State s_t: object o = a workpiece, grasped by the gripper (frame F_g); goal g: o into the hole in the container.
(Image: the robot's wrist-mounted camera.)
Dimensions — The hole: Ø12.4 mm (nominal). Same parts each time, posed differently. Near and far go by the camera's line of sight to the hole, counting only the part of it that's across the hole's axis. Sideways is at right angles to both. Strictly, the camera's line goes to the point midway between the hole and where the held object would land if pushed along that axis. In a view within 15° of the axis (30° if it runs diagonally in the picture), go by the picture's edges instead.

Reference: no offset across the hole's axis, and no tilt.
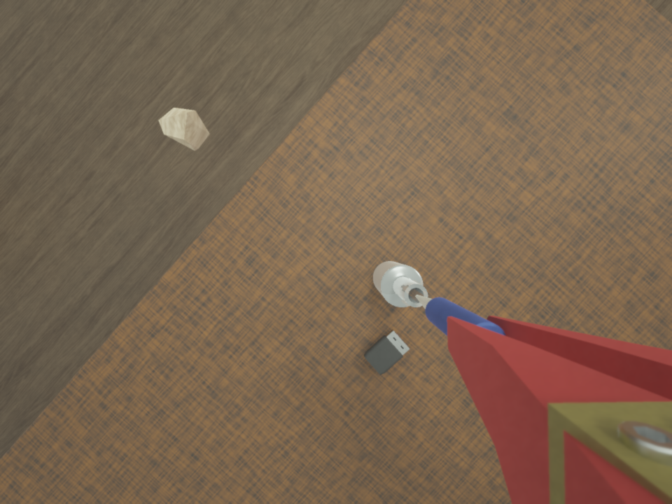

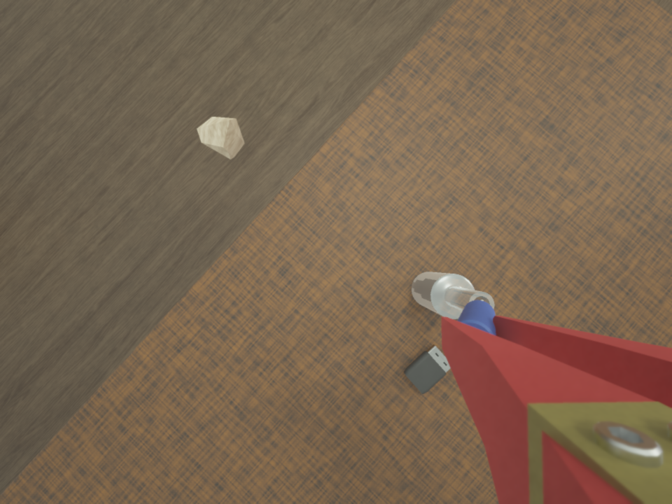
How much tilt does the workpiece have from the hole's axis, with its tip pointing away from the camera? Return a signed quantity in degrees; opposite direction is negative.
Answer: 28
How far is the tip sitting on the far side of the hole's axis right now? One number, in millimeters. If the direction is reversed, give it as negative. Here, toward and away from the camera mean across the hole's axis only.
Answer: -0.7
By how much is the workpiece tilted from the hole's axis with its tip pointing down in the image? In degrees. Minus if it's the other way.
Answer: -10
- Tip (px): (481, 301)
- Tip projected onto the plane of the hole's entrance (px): (481, 301)

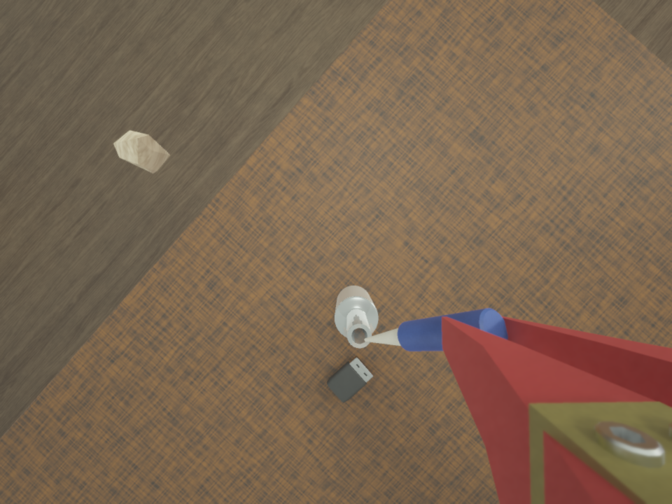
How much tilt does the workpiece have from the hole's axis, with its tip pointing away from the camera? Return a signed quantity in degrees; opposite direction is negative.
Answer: 16
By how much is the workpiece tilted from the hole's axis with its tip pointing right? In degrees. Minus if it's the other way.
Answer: -30
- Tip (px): (365, 339)
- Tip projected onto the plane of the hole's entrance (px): (364, 335)

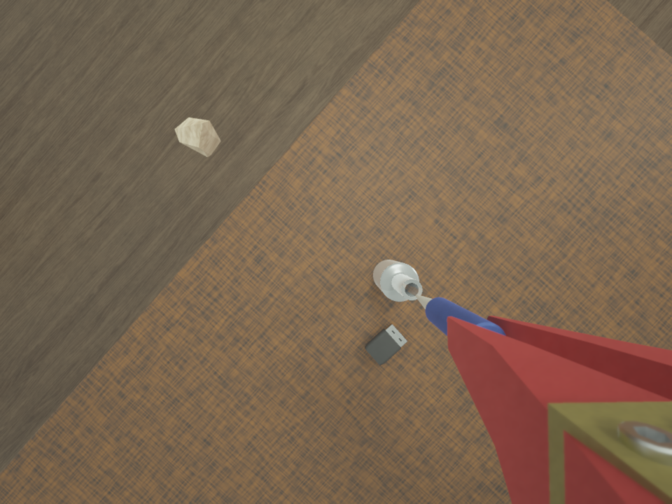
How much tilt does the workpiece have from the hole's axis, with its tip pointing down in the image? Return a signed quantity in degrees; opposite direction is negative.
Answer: 0
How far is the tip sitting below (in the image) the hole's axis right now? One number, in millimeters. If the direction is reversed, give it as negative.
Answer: 0.6
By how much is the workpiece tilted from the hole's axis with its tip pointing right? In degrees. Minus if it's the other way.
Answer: 0
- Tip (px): (417, 296)
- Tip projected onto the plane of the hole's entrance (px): (408, 290)

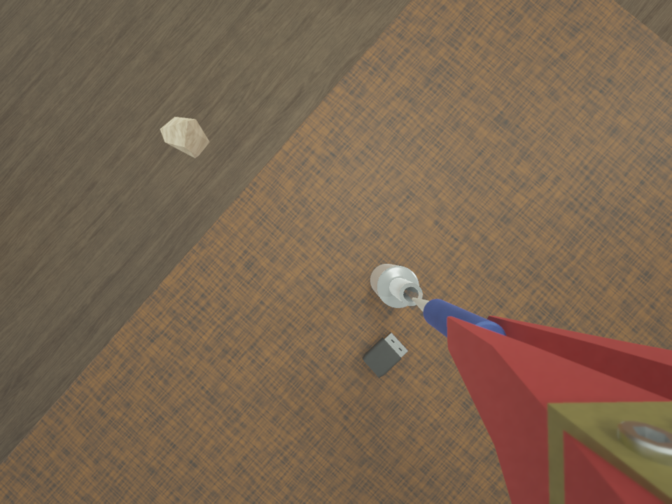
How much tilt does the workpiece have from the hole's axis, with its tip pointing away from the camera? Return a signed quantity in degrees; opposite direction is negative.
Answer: -2
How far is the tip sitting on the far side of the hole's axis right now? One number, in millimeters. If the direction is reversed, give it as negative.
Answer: 1.7
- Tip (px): (413, 299)
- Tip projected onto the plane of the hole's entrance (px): (411, 297)

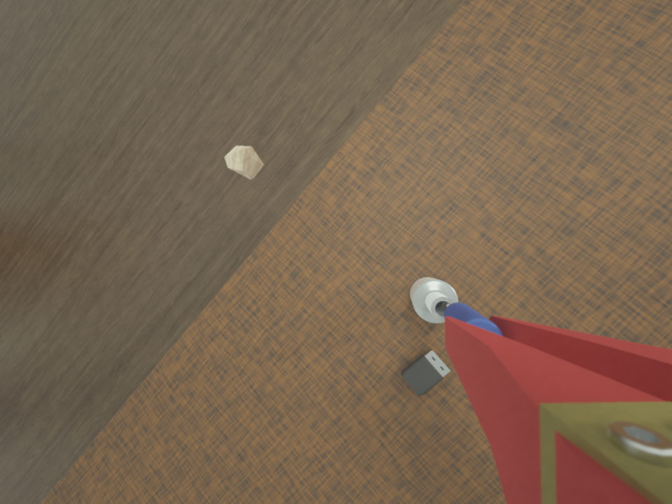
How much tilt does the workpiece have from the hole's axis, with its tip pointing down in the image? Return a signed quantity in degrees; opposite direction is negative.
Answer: 0
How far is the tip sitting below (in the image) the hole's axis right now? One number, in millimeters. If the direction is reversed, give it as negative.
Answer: -3.0
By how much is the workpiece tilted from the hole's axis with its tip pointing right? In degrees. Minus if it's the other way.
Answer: 3
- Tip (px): (448, 305)
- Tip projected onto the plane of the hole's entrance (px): (447, 305)

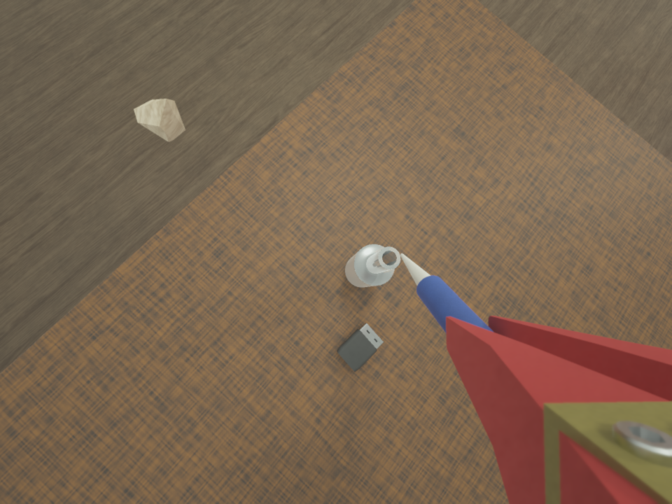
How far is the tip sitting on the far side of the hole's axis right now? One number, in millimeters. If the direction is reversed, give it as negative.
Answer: 3.9
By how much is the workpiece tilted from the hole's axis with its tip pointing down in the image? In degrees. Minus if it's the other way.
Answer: -30
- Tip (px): (401, 254)
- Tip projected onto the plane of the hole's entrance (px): (394, 257)

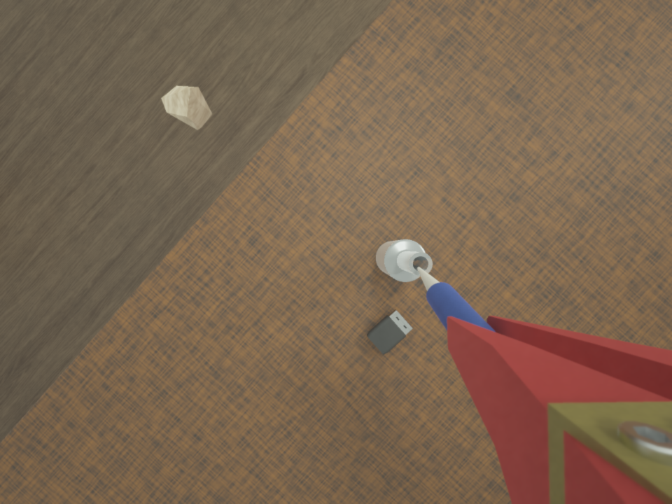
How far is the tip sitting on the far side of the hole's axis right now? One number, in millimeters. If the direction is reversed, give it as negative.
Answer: -2.2
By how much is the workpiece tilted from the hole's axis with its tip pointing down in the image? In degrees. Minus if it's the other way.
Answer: -14
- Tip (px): (418, 268)
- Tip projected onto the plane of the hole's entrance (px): (416, 267)
